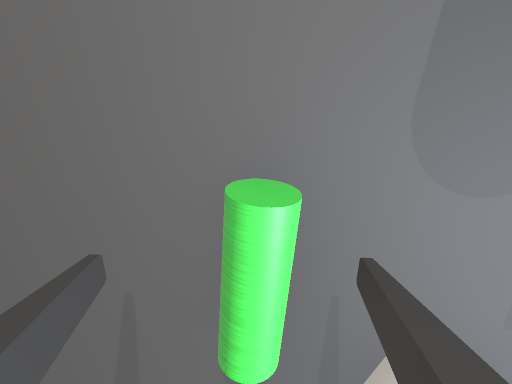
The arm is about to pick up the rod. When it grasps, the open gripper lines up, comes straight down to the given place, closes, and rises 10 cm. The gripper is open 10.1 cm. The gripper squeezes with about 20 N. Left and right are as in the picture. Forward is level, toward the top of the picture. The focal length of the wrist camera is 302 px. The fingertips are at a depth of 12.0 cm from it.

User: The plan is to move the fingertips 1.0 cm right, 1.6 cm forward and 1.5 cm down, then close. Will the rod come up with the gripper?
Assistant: Yes.

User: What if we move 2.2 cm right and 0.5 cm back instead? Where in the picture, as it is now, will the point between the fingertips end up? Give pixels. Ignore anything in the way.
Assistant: (286, 278)

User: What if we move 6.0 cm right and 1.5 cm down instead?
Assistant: (368, 248)
